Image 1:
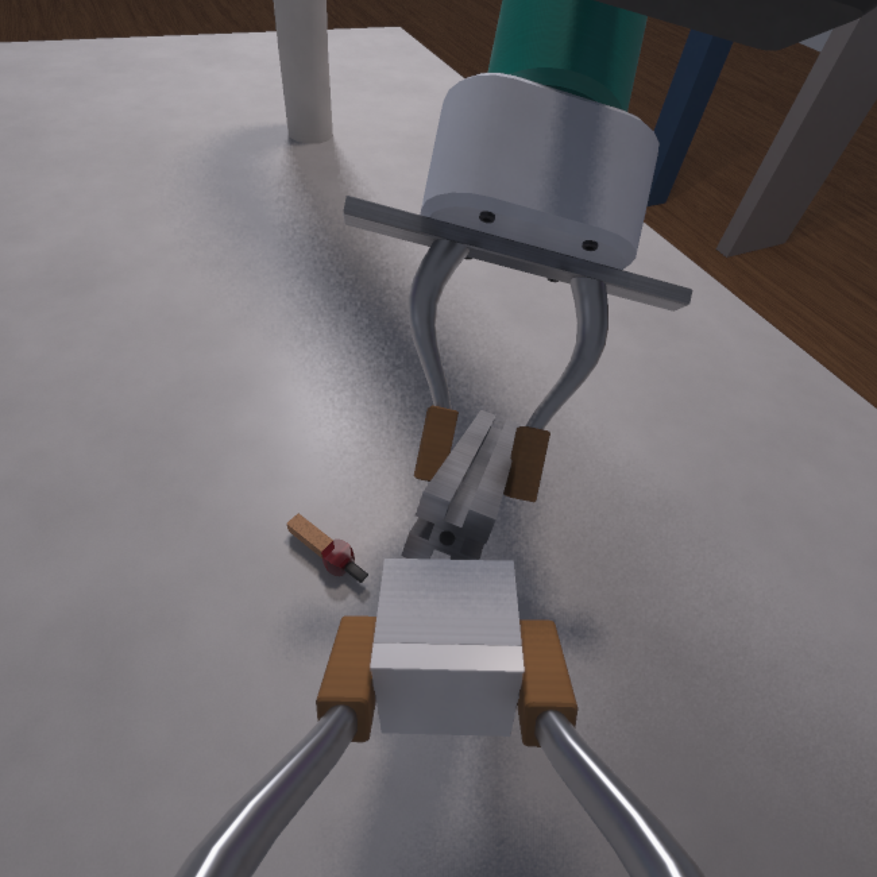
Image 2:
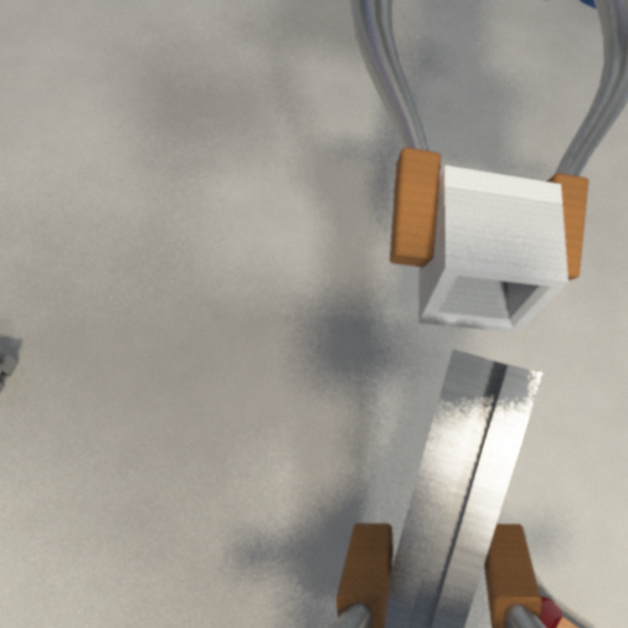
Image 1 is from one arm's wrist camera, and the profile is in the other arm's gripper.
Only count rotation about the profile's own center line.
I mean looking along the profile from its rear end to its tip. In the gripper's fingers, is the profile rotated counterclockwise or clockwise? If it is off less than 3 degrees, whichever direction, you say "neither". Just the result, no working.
counterclockwise

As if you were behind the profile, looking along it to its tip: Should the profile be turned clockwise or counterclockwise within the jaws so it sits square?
clockwise

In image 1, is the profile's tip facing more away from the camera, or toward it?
toward

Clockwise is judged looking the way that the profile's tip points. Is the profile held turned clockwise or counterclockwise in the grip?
counterclockwise
